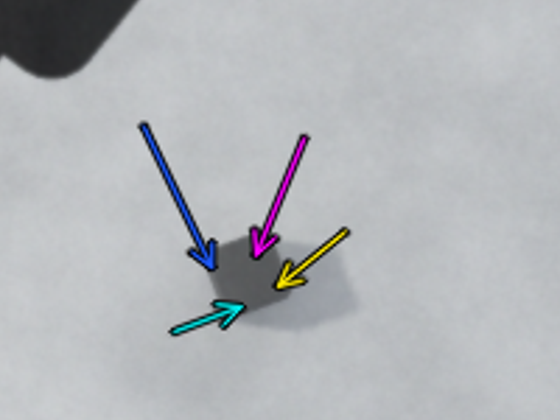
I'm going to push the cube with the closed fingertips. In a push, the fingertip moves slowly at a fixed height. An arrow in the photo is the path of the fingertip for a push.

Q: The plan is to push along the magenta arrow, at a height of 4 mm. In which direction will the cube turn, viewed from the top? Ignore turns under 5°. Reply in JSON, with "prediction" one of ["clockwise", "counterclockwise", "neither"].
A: {"prediction": "neither"}
